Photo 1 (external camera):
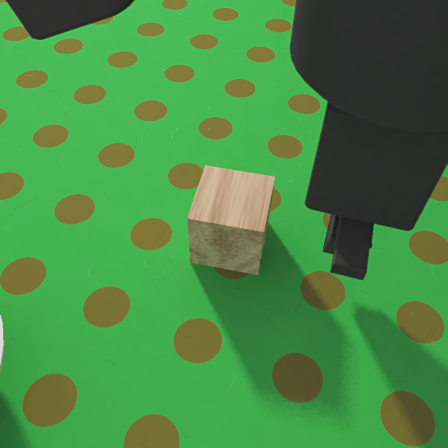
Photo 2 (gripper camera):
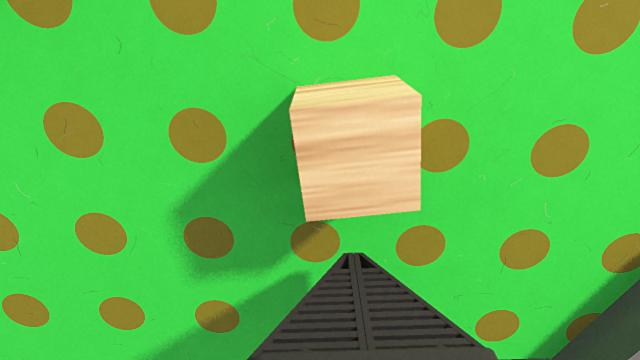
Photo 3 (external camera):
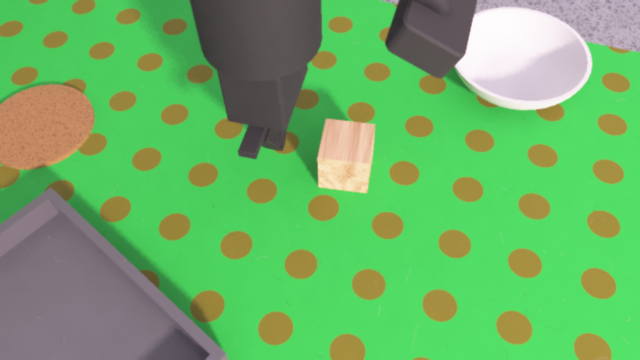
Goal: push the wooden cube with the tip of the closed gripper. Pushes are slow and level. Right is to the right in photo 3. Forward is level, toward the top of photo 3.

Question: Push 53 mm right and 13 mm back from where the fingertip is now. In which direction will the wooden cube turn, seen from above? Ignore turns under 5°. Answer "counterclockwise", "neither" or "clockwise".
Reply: neither
